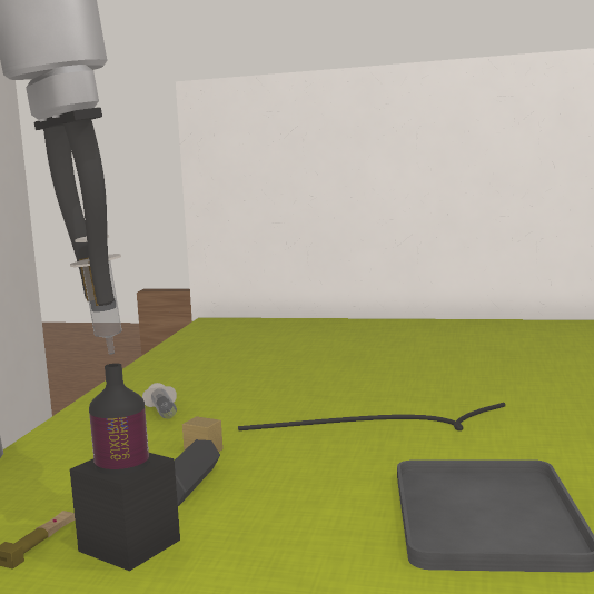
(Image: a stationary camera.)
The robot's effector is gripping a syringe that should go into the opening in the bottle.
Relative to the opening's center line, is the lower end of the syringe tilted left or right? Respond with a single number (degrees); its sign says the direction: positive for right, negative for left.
+4
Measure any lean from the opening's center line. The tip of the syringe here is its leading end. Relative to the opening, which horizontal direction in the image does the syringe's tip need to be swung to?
Left
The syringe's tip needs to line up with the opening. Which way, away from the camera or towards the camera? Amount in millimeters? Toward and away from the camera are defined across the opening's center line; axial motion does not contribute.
Hard to tell from this view: probably between 9.0 mm towards and 4.0 mm away. A closer look or another angle would help.
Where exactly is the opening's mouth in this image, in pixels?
[113, 365]
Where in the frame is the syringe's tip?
[111, 353]
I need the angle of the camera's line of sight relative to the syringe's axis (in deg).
76°
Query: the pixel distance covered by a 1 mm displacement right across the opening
1.5
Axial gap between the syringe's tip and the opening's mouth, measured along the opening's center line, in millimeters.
8.7 mm
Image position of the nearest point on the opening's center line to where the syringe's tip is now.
[112, 353]
